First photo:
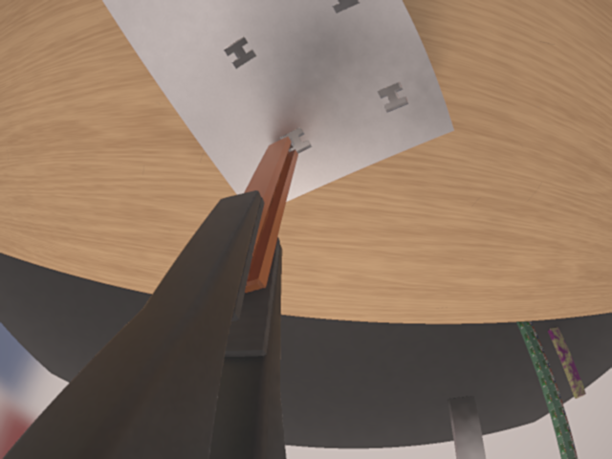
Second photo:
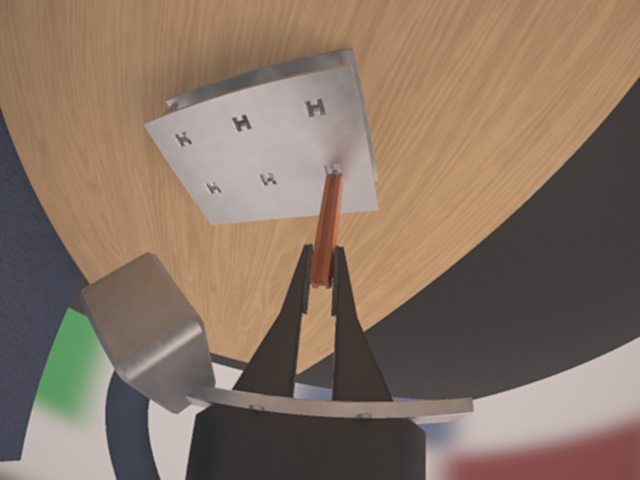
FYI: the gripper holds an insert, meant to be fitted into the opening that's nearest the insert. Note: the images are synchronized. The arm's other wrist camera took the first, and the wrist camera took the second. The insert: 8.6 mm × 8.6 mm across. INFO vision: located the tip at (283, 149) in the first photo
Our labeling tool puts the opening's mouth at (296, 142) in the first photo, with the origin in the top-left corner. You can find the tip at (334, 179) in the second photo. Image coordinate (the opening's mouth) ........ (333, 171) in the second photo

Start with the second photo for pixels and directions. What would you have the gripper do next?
Twist the insert 2° counterclockwise, as seen from its rear end. Move the insert 1.6 mm left and 5.0 mm toward the camera. Then push it straight in.
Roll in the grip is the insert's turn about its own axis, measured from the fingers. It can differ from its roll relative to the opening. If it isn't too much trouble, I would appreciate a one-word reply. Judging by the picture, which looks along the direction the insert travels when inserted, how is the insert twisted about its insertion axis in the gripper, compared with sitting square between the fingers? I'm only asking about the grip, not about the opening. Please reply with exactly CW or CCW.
CCW
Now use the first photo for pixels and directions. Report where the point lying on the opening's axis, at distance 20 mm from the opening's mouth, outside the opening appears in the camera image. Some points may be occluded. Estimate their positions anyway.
(290, 162)
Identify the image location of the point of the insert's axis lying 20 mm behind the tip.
(275, 171)
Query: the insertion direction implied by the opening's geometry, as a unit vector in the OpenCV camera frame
[0.07, -0.60, 0.80]
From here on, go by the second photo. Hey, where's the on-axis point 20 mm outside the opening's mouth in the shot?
(329, 194)
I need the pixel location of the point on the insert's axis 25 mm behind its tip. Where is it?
(330, 211)
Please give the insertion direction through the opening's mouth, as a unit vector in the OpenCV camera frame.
[0.12, -0.79, 0.61]
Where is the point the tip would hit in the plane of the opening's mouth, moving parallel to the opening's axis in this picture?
(335, 177)
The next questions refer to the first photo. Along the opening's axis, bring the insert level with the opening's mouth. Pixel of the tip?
(284, 147)
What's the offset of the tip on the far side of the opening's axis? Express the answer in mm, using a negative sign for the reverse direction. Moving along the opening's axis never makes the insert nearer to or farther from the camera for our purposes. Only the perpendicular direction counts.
3.8
